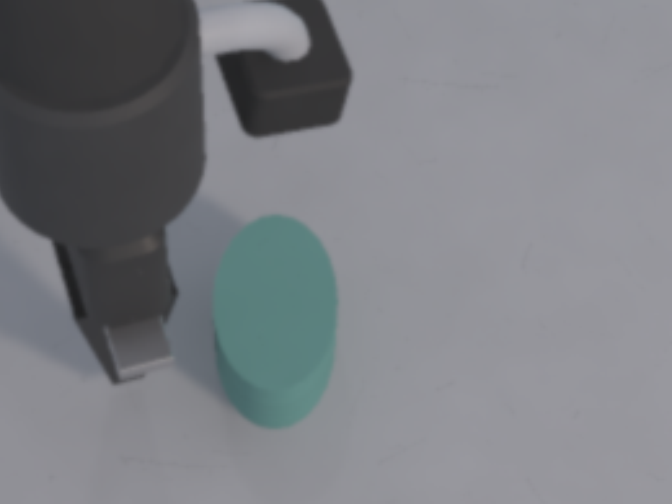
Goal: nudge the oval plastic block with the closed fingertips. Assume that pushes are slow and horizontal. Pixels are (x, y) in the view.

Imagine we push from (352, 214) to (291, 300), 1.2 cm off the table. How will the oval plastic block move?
It slides along with almost no turn.
